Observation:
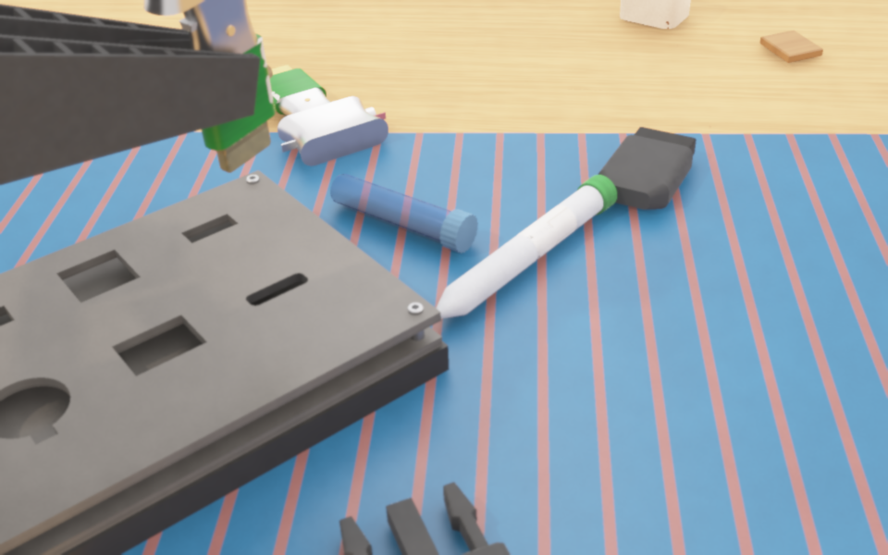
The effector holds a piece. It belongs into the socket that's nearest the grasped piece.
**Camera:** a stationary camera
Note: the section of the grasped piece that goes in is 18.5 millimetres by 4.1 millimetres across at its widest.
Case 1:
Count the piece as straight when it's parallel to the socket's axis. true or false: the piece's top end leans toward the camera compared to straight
true
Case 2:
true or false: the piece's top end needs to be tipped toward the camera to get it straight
false
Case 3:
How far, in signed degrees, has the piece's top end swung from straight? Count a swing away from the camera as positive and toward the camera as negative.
-4.1°
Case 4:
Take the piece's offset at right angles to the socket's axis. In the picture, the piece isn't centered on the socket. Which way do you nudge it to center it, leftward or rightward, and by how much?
Rightward, 2.3 mm
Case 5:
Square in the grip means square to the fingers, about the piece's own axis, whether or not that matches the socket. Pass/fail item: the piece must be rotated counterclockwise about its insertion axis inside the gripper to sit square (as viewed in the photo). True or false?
False
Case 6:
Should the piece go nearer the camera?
Yes
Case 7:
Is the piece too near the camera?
No
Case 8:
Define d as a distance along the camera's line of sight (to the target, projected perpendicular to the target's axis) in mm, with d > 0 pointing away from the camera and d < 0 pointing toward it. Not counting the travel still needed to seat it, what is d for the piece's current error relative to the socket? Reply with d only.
4.1
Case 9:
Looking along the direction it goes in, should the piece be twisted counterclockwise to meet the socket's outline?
No.
